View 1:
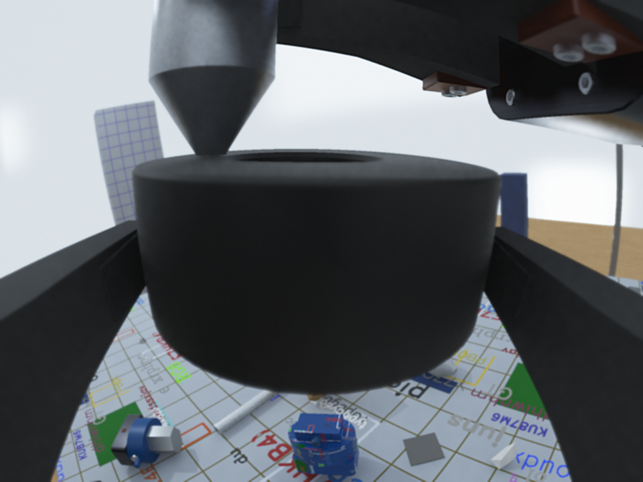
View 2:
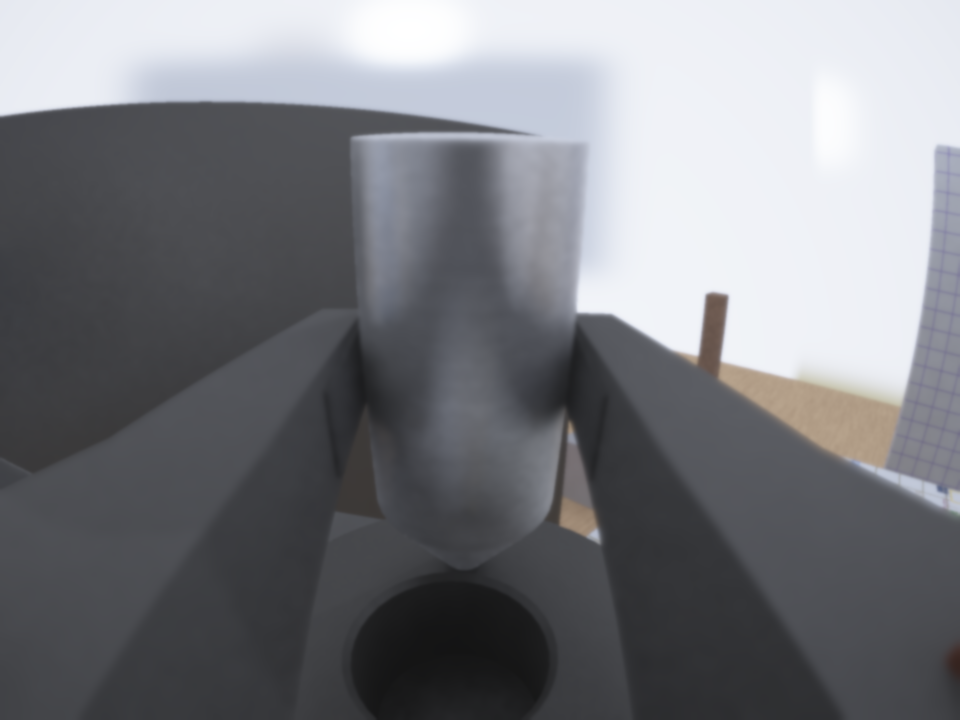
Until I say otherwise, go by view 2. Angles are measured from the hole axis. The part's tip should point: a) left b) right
b

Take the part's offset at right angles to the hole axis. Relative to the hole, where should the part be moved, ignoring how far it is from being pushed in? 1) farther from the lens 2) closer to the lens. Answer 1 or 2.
2

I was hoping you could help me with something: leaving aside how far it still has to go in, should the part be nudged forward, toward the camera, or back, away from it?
forward

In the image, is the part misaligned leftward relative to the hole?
No

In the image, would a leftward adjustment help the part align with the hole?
Yes
